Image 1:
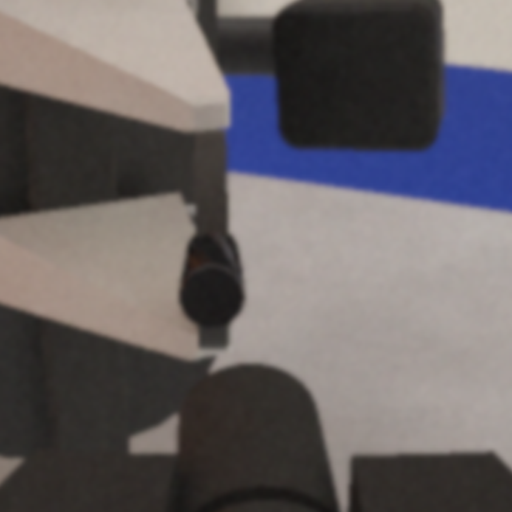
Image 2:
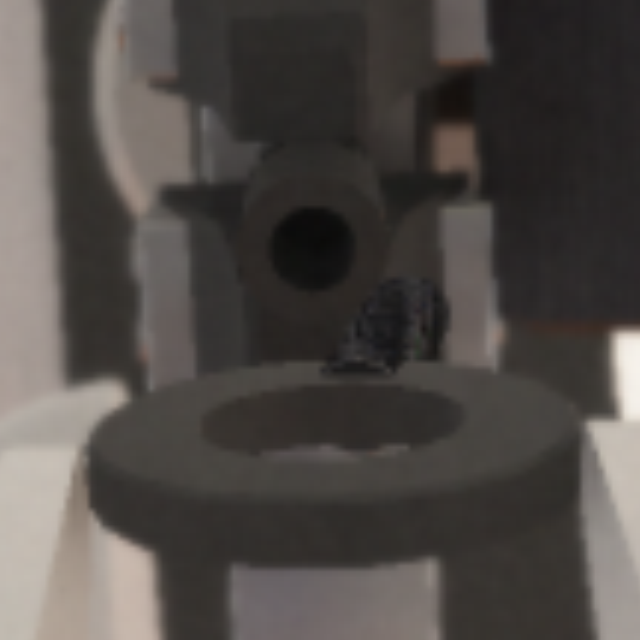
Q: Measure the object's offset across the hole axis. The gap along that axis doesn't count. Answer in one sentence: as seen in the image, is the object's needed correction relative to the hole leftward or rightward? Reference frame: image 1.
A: Its needed correction is rightward.

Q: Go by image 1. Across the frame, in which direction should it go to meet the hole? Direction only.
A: right

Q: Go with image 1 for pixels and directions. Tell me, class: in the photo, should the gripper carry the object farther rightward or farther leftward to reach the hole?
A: It should carry it farther rightward.

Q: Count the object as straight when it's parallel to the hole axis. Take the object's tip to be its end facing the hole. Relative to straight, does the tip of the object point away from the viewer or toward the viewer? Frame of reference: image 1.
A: toward

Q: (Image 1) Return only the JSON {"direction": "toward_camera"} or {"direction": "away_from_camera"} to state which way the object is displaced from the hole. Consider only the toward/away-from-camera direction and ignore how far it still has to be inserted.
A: {"direction": "toward_camera"}

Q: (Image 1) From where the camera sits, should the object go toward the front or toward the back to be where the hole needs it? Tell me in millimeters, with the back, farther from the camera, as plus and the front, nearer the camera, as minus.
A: +5 mm

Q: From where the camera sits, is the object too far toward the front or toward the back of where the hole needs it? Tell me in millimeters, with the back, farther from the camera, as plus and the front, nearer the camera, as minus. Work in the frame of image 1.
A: -5 mm
